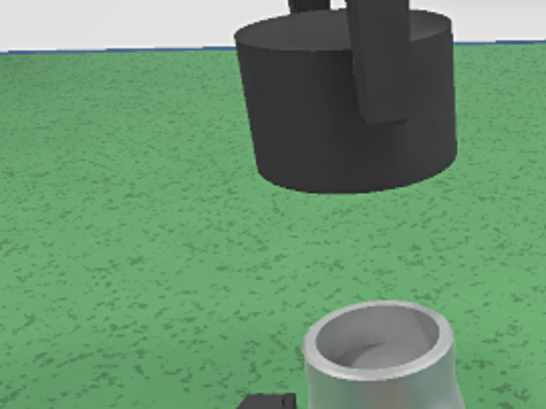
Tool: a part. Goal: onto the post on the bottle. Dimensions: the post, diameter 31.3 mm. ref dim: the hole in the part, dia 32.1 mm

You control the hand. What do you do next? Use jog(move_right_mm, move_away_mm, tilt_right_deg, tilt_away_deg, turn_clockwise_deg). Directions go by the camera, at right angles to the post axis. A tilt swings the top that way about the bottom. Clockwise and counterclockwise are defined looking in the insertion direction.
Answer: jog(0.2, 0.0, 0, 0, 0)
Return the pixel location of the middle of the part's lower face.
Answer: (358, 158)
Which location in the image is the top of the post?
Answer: (377, 335)
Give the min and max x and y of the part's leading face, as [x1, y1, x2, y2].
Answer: [257, 128, 456, 195]
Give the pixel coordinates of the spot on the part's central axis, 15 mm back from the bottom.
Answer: (349, 73)
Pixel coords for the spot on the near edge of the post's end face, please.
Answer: (382, 375)
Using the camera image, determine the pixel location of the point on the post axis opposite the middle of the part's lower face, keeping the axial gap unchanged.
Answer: (359, 158)
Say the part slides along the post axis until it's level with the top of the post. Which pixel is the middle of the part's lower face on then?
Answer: (376, 335)
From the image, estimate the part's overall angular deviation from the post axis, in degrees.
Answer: 0
